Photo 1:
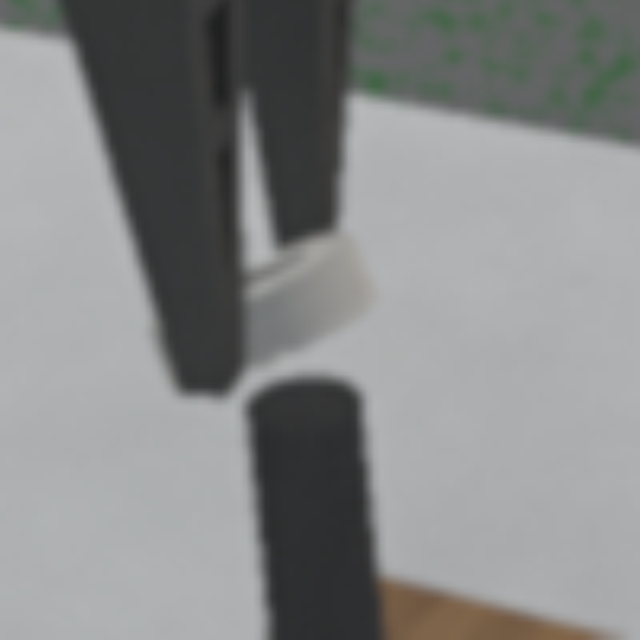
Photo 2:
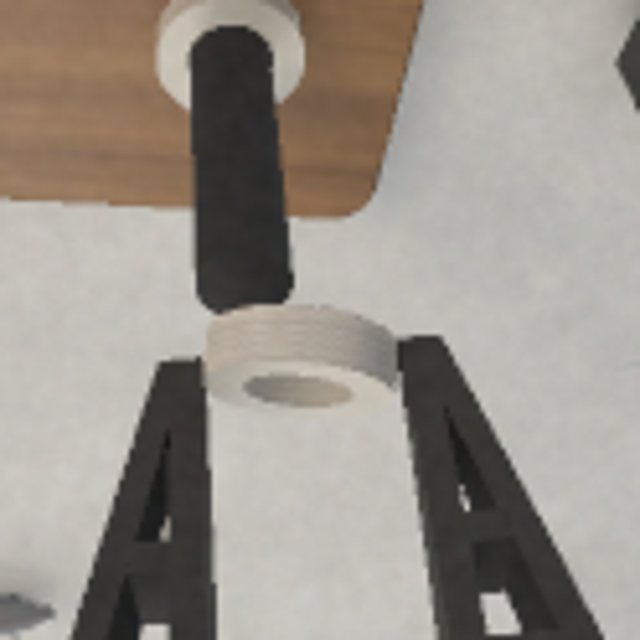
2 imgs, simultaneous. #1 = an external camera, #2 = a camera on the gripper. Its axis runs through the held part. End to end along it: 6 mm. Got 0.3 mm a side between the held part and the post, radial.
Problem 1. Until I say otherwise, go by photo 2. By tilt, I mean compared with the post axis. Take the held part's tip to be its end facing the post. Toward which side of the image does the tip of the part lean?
Right
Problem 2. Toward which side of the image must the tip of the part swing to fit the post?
Left
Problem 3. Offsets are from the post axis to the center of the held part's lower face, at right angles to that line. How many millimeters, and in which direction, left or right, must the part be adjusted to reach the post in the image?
6 mm, left
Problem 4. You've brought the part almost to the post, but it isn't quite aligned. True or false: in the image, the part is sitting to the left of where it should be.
False
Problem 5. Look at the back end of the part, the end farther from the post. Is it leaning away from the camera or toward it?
Away
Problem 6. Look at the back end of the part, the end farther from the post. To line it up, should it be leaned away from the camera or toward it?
Toward it
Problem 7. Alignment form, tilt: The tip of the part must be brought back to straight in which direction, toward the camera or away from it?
The tip must be brought back 24.5° away from the camera.
